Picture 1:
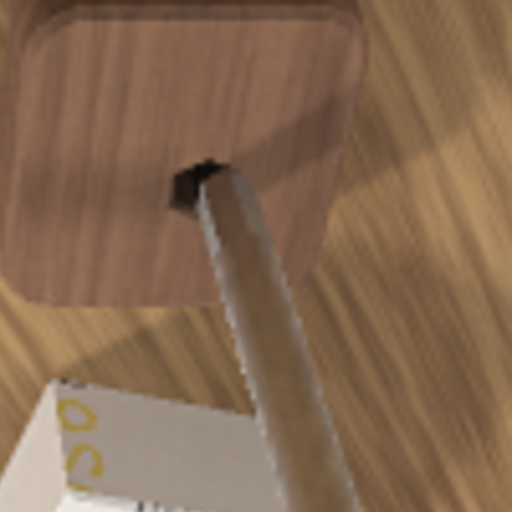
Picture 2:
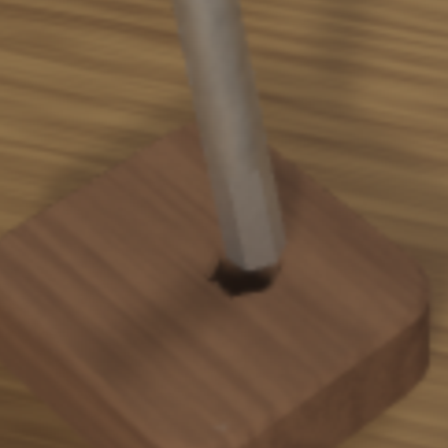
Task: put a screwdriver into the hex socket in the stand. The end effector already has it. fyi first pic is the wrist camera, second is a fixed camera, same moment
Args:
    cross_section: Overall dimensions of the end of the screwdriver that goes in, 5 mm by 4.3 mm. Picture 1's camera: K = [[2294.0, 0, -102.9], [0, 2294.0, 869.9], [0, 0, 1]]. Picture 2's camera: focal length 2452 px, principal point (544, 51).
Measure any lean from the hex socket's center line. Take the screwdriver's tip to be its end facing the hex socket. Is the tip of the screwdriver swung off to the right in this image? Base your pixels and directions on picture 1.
No.
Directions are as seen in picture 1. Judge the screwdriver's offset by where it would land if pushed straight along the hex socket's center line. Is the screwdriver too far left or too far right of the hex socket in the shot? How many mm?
Right, 1.5 mm
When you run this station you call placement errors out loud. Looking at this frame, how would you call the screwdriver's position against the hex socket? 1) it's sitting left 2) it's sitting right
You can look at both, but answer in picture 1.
2
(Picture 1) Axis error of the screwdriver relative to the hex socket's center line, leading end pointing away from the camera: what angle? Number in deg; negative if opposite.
9
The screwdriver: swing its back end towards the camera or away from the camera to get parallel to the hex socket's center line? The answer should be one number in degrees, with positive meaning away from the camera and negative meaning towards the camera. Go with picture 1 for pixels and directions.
9
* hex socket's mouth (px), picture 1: (205, 190)
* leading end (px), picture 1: (224, 193)
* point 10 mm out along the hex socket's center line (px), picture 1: (221, 273)
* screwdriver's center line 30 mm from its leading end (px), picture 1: (291, 408)
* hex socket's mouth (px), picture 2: (244, 268)
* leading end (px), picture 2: (257, 253)
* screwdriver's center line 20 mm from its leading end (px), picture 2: (216, 55)
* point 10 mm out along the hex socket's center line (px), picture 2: (237, 181)
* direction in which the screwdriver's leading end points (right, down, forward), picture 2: [0.09, 0.81, 0.58]
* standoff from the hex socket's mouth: 0.05 cm
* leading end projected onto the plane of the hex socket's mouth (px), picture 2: (257, 257)
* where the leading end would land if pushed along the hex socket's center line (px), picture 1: (223, 189)
